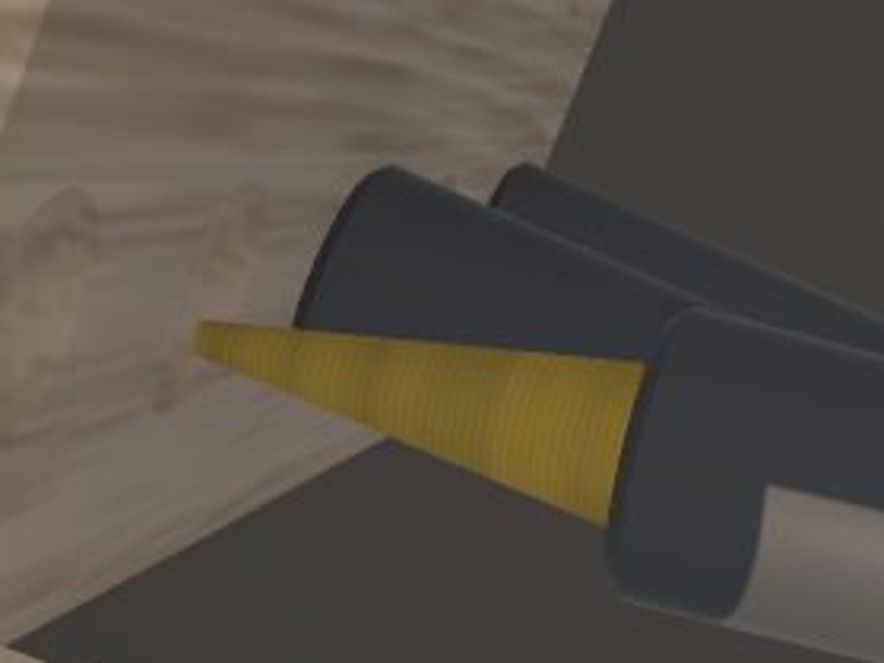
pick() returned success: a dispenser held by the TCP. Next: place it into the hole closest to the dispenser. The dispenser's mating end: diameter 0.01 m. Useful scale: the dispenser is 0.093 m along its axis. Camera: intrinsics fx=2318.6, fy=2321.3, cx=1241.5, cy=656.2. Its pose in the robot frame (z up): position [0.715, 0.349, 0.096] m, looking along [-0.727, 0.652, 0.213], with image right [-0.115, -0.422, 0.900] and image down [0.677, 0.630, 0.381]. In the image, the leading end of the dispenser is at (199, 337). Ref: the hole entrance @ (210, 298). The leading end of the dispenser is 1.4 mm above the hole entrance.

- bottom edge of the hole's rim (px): (159, 416)
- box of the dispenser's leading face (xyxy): [192, 319, 206, 354]
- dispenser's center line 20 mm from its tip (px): (556, 427)
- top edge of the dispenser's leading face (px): (203, 319)
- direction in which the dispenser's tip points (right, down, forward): [-0.96, -0.24, -0.13]
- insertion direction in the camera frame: [-0.90, -0.38, -0.21]
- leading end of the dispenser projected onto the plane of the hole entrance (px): (175, 327)
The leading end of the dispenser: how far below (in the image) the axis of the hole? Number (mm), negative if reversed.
+2.3
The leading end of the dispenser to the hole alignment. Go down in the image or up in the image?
up
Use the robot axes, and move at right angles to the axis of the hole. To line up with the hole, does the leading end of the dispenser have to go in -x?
yes
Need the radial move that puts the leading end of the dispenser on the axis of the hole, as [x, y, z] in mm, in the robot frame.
[-5.0, 1.7, 0.0]
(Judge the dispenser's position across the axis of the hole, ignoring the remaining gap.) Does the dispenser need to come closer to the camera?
No.
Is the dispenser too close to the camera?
Yes.
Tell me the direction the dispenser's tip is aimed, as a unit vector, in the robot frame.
[0.04, 0.17, -0.98]
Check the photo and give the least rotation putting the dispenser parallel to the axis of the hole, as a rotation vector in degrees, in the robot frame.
[-10, 2, 0]
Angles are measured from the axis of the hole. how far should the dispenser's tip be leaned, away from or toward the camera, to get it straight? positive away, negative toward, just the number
-5°
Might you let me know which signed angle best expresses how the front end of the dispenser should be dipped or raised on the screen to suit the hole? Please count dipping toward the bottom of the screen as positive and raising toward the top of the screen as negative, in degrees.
-9°
